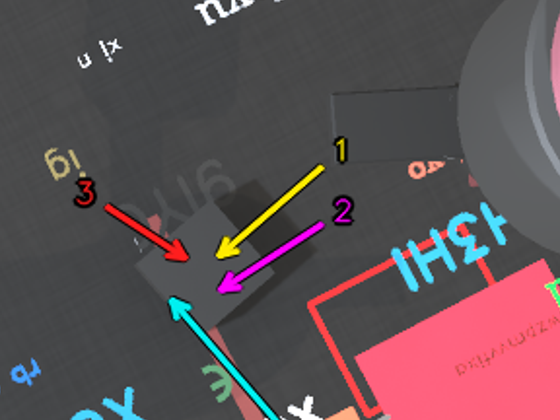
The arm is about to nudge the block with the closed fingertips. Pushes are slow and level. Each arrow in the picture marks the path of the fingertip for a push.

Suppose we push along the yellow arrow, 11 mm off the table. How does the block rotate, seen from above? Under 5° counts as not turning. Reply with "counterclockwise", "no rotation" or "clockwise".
no rotation
